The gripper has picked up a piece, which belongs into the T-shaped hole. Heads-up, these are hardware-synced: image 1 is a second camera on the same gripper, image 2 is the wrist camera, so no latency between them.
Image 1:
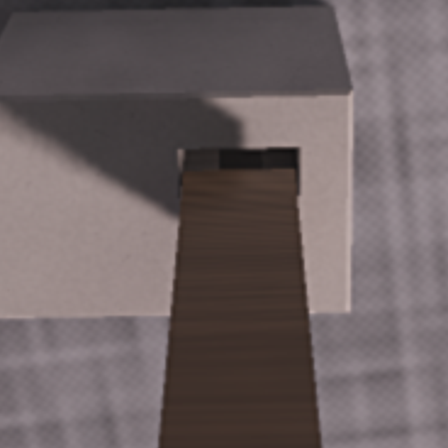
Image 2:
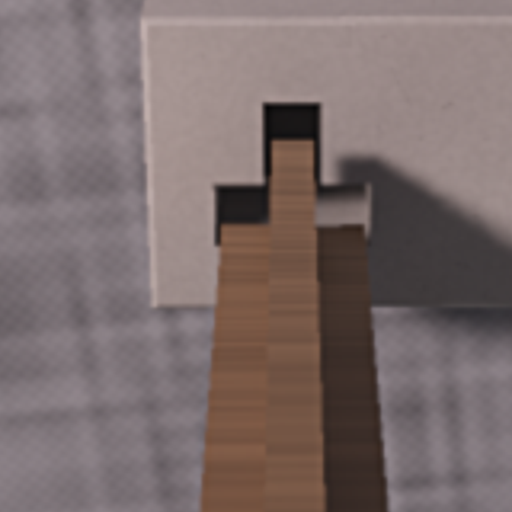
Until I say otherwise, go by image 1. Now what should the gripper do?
It's lined up and straight, so slide it straight in.

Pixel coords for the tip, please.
(240, 220)

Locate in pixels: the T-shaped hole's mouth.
(240, 204)

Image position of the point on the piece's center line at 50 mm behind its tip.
(241, 436)

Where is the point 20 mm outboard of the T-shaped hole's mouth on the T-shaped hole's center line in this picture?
(240, 271)

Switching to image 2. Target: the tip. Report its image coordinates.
(292, 206)

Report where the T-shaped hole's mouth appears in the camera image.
(292, 175)

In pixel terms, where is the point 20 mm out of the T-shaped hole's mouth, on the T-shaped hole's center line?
(292, 264)

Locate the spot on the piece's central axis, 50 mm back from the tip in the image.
(294, 495)

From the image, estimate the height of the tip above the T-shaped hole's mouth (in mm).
6.4 mm

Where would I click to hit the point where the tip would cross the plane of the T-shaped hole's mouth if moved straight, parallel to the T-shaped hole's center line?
(292, 179)

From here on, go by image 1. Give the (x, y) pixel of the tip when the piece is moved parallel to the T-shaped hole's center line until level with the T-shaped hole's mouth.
(240, 200)
